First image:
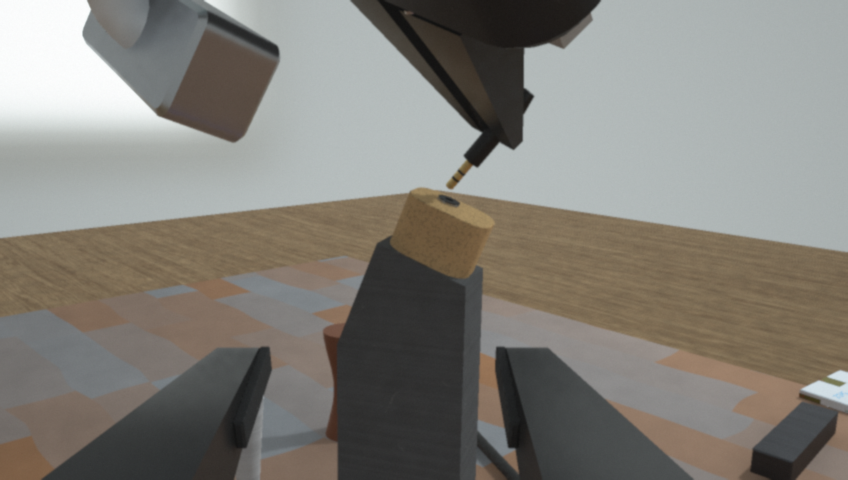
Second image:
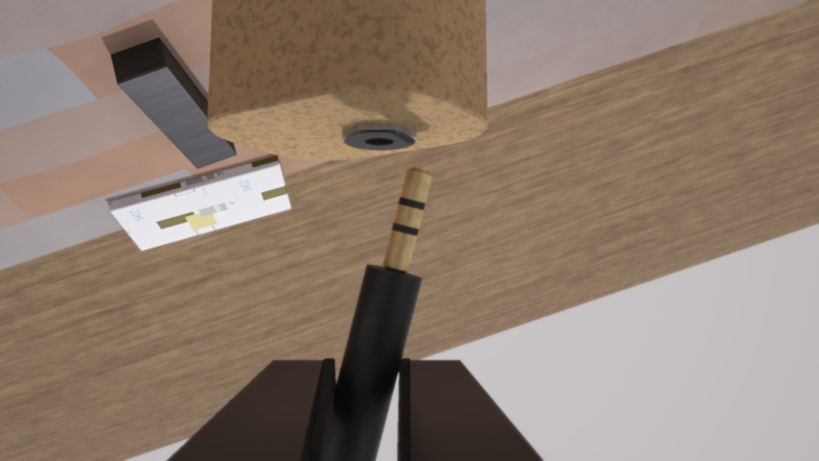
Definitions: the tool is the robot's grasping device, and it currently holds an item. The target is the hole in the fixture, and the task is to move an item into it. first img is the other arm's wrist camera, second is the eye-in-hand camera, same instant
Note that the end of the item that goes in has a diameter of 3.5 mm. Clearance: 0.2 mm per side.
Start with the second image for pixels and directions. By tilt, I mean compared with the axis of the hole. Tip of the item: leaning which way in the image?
Right
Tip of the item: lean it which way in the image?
Left
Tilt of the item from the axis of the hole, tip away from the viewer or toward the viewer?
toward
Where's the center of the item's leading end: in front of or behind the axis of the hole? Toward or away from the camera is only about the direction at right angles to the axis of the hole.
behind
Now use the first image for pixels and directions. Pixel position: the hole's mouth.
(449, 199)
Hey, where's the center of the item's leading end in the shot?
(448, 187)
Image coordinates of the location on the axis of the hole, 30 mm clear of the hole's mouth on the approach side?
(479, 128)
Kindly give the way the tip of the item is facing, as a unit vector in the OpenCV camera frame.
[-0.61, 0.72, 0.33]
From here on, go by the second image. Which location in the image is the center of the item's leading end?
(420, 169)
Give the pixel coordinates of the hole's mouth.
(379, 141)
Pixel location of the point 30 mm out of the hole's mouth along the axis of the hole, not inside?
(378, 375)
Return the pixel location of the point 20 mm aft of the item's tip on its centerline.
(383, 315)
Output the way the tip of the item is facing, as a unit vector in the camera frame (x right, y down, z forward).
[0.25, -0.97, -0.02]
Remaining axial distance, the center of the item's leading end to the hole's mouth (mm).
3 mm
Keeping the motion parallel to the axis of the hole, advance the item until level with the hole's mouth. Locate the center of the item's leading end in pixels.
(420, 146)
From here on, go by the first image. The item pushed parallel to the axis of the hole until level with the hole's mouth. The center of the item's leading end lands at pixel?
(445, 194)
